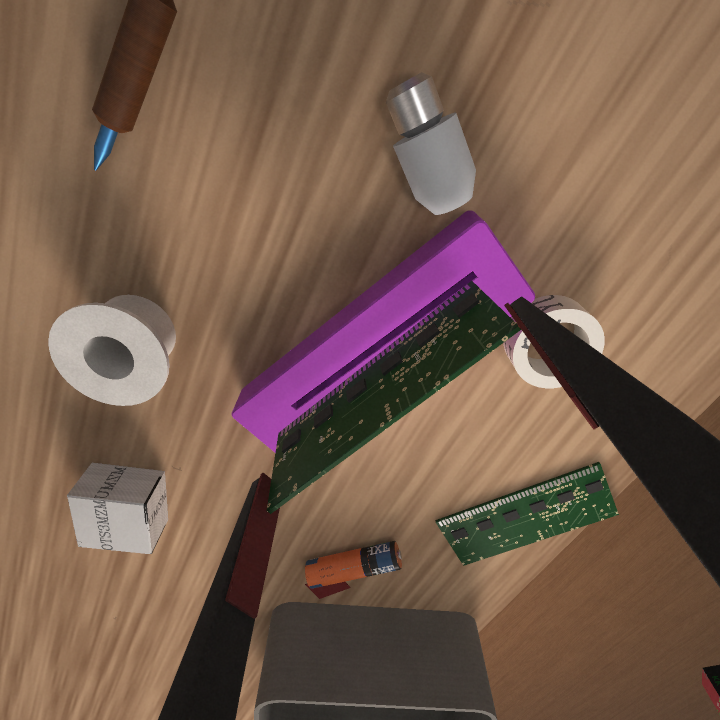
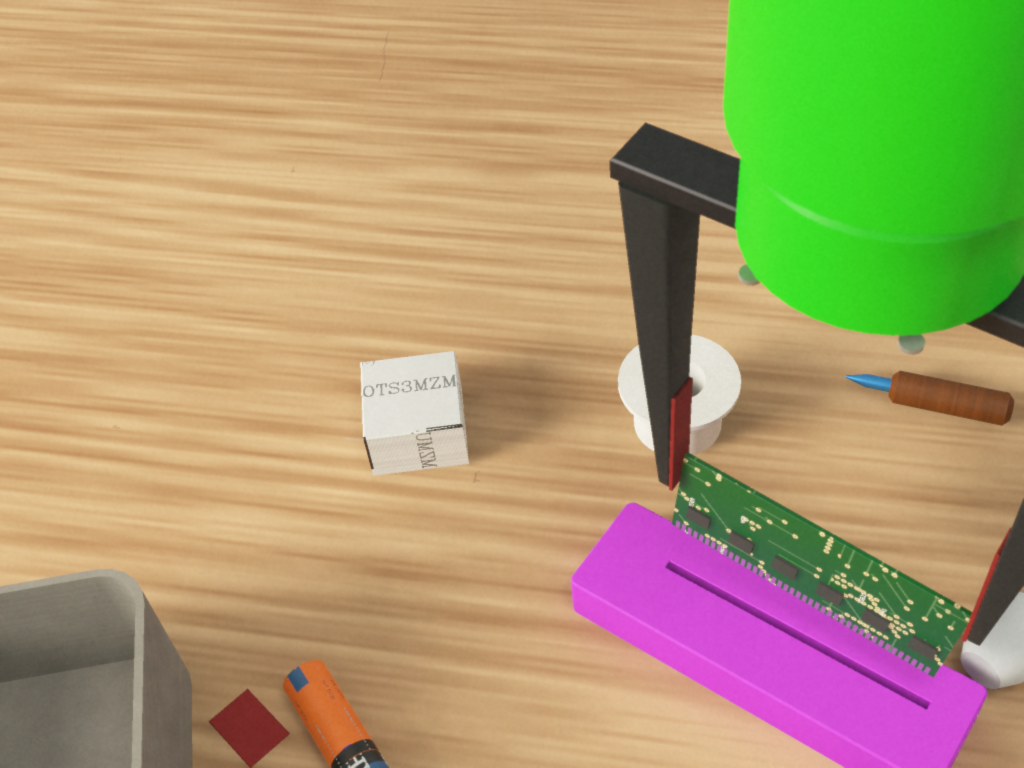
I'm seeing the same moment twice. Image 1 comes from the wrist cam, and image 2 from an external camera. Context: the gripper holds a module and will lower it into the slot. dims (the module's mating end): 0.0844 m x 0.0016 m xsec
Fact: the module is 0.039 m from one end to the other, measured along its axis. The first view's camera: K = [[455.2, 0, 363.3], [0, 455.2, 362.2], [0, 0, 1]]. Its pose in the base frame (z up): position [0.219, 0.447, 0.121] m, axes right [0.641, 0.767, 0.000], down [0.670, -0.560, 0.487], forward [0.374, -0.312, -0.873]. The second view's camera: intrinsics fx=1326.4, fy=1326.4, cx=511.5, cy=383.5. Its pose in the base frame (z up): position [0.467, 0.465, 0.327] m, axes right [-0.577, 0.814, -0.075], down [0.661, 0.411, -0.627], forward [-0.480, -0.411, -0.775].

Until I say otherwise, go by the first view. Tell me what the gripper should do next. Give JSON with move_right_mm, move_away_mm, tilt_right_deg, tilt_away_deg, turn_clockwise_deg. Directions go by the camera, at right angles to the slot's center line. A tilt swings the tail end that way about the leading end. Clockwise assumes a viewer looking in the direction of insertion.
{"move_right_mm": 2.6, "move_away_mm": 1.7, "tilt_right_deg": -5, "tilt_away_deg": 3, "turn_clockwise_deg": 0}
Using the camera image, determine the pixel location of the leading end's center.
[370, 362]
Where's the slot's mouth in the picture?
[377, 346]
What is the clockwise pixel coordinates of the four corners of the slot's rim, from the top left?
[293, 404], [470, 273], [474, 278], [297, 408]
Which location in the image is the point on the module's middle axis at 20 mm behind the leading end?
[376, 392]
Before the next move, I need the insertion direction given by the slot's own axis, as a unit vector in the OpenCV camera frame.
[0.00, -0.49, 0.87]
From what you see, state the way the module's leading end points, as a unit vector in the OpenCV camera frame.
[-0.08, -0.44, 0.89]
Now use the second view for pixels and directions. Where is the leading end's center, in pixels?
[798, 596]
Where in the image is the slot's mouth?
[792, 631]
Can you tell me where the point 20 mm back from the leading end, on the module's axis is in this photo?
[811, 563]
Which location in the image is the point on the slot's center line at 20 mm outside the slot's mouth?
[798, 597]
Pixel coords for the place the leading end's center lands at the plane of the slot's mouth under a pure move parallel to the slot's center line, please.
[794, 622]
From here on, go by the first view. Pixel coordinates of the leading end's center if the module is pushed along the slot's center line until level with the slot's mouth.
[369, 342]
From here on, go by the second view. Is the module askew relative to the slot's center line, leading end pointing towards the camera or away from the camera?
away
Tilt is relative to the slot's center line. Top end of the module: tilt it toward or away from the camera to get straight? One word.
away
